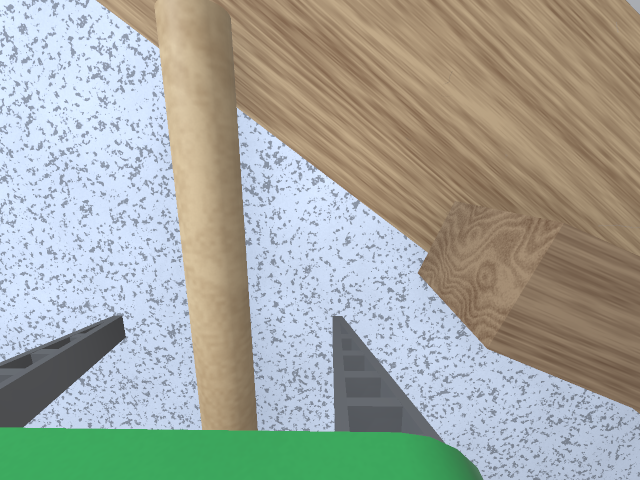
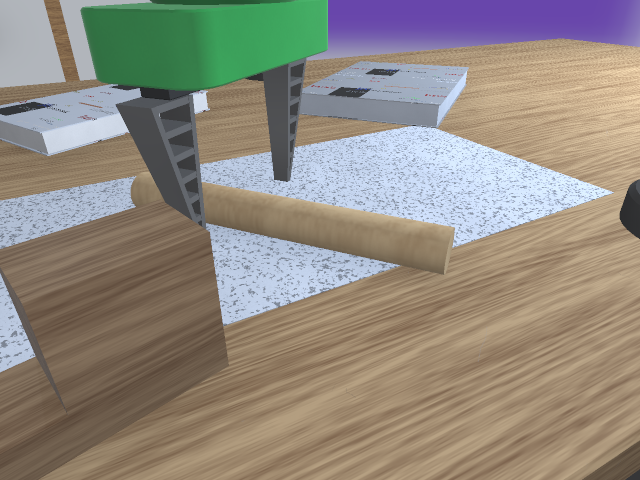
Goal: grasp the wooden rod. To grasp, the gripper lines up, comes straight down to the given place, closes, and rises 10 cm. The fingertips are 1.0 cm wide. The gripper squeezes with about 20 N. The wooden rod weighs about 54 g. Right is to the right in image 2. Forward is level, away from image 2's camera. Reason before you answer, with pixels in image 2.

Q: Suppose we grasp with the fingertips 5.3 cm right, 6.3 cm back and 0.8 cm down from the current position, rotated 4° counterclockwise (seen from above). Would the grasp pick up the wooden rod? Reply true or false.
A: Open fingertips: (308, 343) and (365, 238)
Their height above the table: 0.8 cm
Way in: a finger hits the wooden rod at (357, 211).
Answer: false
